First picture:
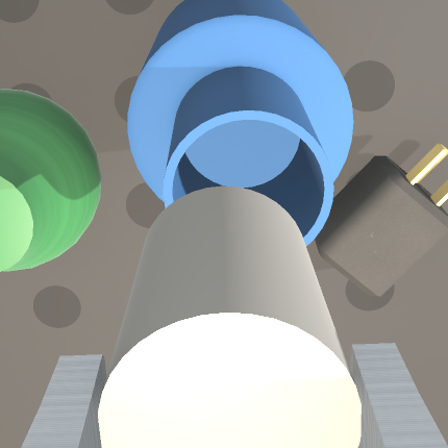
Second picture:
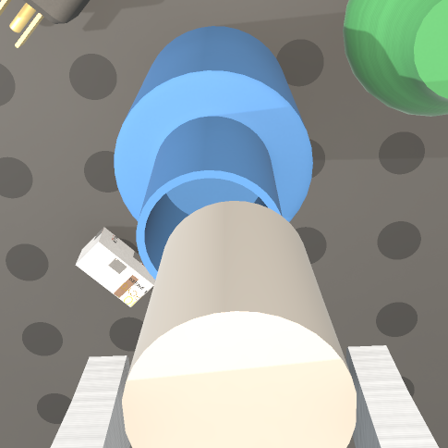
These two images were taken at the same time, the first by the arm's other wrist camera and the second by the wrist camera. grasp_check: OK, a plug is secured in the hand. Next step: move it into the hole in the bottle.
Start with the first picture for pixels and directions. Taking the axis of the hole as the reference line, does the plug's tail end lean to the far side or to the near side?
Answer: far side
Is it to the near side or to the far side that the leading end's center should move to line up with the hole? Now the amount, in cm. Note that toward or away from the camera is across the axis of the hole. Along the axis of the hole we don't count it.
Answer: 0.4 cm to the near side
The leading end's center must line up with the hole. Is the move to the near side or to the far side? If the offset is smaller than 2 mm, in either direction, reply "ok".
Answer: near side
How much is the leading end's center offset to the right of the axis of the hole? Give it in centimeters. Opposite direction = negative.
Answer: -0.5
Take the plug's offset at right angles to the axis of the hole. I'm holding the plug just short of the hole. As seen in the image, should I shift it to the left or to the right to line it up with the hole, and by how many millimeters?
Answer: To the right, 5 mm
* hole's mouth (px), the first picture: (248, 192)
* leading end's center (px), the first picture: (224, 261)
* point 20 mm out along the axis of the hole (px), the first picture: (254, 239)
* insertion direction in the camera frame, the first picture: [0.01, -0.25, 0.97]
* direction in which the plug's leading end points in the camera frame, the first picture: [0.01, -0.29, 0.96]
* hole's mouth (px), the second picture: (210, 238)
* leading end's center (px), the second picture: (234, 267)
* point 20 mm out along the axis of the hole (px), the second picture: (208, 291)
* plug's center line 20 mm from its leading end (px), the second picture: (236, 333)
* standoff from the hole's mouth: 1.9 cm
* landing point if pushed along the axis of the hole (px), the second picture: (232, 220)
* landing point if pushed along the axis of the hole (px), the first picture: (222, 213)
